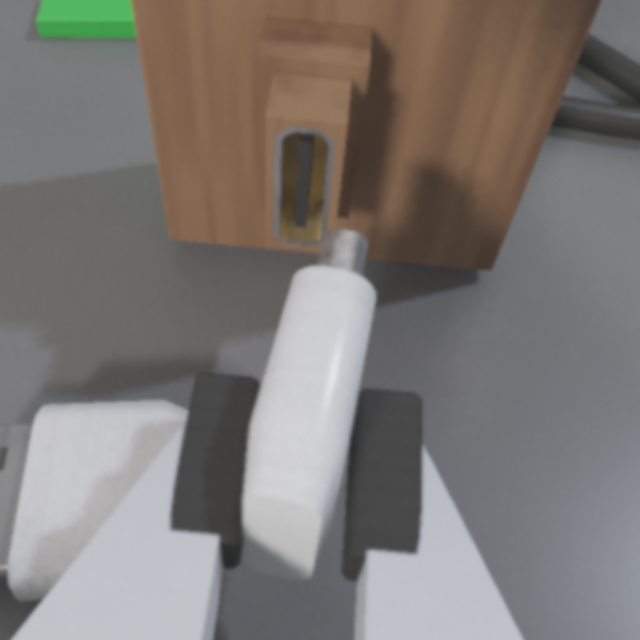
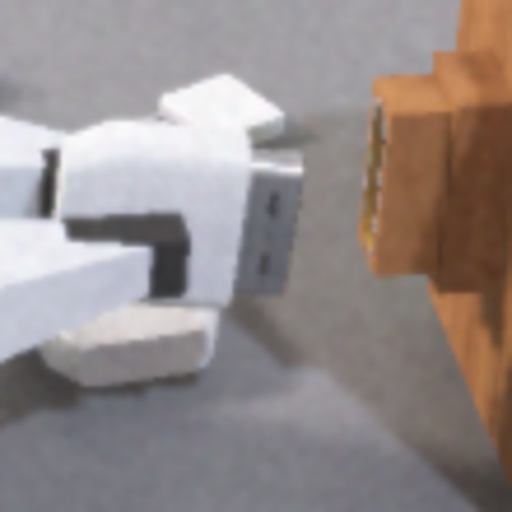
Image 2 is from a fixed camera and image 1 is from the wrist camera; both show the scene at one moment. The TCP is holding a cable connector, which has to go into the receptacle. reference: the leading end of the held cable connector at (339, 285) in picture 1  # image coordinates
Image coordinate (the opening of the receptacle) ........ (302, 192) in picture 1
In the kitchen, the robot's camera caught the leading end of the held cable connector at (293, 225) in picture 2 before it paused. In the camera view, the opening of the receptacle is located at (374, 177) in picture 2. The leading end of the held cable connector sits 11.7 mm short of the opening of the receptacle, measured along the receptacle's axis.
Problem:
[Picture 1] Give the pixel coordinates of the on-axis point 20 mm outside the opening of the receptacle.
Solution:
(284, 328)
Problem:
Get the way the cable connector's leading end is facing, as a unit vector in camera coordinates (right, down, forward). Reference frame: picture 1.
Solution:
[0.19, -0.70, 0.68]
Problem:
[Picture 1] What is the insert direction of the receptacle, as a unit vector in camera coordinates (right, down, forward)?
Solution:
[0.07, -0.76, 0.64]
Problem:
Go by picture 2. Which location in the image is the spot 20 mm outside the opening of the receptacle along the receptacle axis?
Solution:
(222, 185)
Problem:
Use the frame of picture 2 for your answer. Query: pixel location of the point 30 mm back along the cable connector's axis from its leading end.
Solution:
(60, 209)
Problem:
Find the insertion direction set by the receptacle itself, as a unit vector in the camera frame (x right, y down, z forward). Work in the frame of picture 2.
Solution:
[0.98, -0.07, 0.18]
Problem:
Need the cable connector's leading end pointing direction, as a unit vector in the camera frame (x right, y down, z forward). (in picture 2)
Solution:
[0.99, 0.06, 0.12]
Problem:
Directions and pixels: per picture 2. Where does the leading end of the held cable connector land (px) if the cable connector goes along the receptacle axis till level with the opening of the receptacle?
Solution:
(382, 220)
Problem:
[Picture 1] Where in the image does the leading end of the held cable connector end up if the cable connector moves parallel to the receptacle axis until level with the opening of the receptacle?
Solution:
(345, 210)
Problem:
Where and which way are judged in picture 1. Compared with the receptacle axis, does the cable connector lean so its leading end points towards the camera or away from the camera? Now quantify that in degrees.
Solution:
away, 4°
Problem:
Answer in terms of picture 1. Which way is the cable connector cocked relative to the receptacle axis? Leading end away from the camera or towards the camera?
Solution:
away
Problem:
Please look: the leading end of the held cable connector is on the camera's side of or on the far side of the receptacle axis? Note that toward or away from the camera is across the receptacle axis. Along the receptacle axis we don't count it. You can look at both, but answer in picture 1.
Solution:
far side
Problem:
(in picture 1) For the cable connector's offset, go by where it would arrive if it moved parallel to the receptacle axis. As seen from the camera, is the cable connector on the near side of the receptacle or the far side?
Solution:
far
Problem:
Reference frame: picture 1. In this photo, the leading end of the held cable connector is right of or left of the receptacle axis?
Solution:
right
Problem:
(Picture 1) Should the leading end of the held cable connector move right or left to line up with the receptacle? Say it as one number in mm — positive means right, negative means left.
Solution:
-5.8
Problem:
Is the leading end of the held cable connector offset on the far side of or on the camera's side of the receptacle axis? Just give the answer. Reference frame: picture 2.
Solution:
camera's side
